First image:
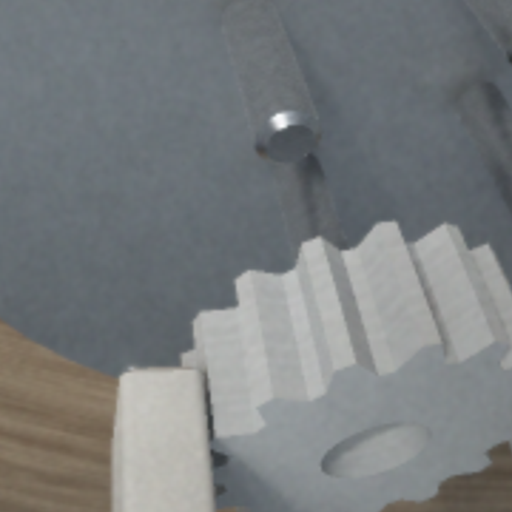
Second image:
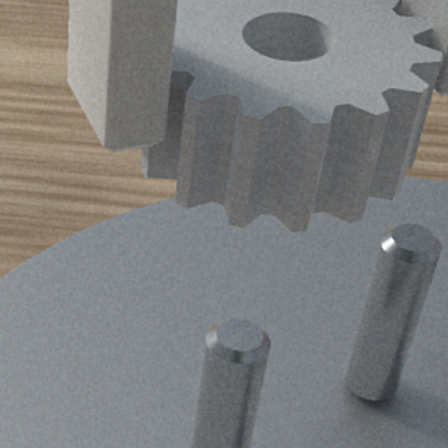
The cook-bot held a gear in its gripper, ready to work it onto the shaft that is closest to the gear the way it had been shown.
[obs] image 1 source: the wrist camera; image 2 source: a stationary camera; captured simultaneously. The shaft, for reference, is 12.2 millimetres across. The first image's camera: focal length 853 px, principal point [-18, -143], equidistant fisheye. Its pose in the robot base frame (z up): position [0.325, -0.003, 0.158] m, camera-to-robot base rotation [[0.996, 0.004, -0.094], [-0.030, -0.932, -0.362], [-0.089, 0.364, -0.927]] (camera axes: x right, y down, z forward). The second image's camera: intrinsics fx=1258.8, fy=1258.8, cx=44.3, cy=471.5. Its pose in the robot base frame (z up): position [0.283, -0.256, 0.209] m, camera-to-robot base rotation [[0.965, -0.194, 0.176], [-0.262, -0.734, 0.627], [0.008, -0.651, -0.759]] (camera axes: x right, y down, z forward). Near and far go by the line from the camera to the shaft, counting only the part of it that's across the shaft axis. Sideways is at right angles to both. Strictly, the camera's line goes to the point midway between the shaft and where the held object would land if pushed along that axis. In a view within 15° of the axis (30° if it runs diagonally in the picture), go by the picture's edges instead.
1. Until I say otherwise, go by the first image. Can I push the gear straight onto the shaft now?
Yes. It's lined up and straight, so push it straight on.
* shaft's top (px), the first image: [290, 144]
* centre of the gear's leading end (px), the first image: [346, 336]
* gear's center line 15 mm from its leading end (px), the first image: [369, 425]
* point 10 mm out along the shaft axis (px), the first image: [302, 183]
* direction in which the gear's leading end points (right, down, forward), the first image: [0.09, -0.36, 0.93]
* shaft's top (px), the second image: [239, 334]
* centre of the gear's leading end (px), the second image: [270, 143]
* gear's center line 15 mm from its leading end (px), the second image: [284, 59]
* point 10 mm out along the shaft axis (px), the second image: [246, 293]
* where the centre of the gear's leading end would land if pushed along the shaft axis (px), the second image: [238, 333]
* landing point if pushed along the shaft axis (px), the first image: [289, 143]
